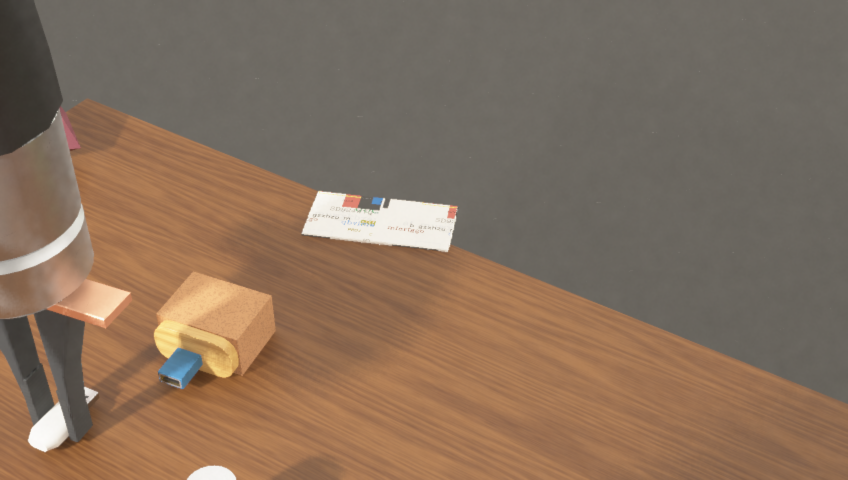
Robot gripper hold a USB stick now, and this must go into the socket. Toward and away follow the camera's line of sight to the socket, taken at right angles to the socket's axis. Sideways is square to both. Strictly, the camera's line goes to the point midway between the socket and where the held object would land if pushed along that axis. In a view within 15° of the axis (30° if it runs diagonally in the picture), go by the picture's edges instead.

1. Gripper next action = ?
Swing the USB stick's tail end 3.4° to the right, pivoting on its leading end. Shift the USB stick 30 mm to the right and 25 mm toward the viewer. Then slide it straight in.
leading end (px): (90, 391)
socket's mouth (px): (170, 380)
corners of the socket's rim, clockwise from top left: (160, 374), (179, 381), (180, 386), (161, 380)
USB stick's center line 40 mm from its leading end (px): (41, 441)
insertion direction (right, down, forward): [0.39, -0.59, 0.71]
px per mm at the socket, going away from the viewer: 1.0
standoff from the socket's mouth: 21 mm
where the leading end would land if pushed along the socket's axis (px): (113, 365)
